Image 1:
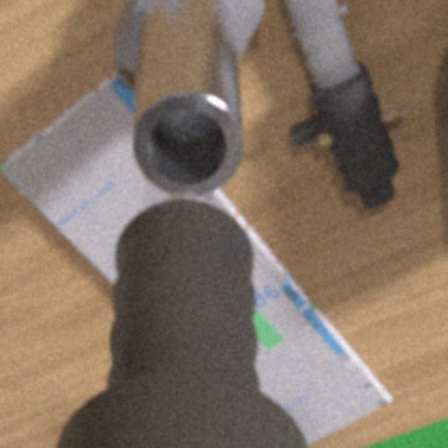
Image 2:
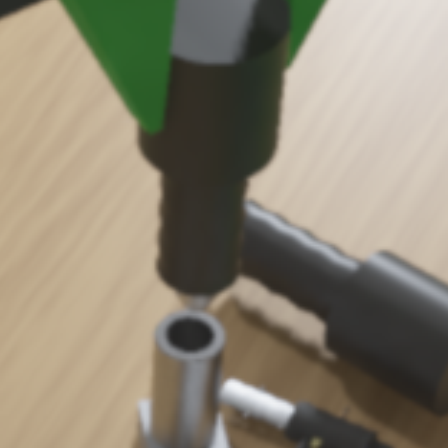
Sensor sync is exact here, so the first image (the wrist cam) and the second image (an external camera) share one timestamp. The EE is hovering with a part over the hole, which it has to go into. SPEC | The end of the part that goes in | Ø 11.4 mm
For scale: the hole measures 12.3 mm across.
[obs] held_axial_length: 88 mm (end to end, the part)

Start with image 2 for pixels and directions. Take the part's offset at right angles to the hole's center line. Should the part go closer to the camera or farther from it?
Farther
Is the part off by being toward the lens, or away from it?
Toward the lens, 2 mm.
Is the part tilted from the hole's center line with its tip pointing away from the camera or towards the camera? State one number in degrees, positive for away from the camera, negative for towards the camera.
1
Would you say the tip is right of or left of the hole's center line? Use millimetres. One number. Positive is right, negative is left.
1
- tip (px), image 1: [185, 210]
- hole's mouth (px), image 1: [188, 148]
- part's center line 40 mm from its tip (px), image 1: [183, 395]
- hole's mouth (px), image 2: [189, 334]
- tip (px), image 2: [195, 302]
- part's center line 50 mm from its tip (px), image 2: [206, 148]
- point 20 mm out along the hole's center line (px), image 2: [194, 277]
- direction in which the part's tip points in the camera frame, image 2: [0.05, 0.68, 0.73]
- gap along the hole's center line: 14 mm
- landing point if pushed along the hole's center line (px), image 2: [192, 340]
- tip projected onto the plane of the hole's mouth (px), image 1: [184, 159]
